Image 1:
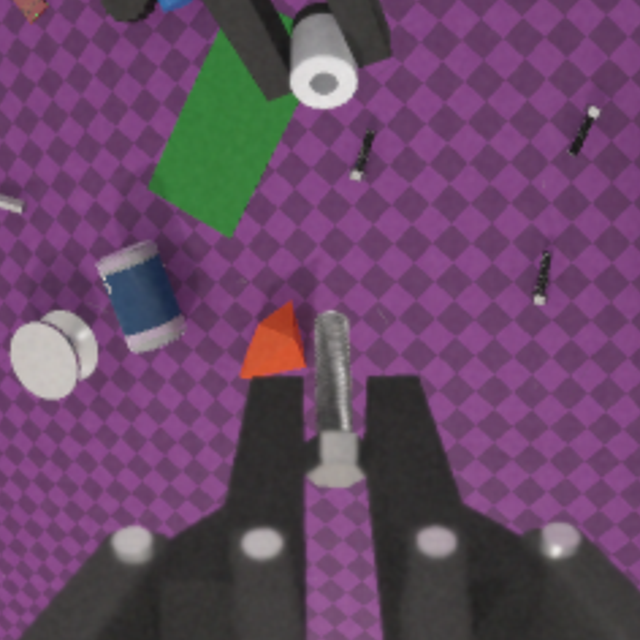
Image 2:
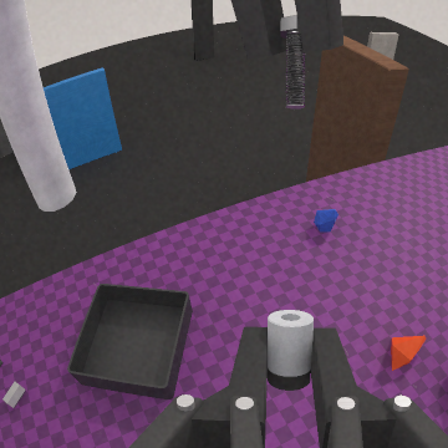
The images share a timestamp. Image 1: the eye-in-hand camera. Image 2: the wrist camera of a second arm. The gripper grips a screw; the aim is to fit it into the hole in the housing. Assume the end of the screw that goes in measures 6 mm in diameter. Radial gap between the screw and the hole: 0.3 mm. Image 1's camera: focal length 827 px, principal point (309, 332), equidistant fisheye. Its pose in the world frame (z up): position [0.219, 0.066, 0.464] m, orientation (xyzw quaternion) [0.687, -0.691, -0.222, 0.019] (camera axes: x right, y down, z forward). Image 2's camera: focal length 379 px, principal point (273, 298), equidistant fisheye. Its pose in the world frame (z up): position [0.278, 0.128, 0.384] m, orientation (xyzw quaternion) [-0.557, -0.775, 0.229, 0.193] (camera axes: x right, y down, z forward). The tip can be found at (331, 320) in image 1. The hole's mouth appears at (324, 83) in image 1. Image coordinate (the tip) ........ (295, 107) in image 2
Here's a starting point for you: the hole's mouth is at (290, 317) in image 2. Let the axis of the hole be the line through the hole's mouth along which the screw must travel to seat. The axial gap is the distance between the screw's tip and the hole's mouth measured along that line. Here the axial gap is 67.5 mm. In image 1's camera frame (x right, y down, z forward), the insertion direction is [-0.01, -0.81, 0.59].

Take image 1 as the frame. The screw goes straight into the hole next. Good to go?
Yes. It's lined up and straight, so slide it straight in.
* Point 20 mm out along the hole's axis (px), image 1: (326, 140)
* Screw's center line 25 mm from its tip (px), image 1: (335, 448)
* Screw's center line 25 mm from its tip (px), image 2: (295, 33)
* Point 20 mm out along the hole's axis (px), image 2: (292, 257)
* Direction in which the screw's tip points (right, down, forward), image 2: [-0.01, 0.95, 0.31]
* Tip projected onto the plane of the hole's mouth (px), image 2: (290, 317)
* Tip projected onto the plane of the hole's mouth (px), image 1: (324, 83)
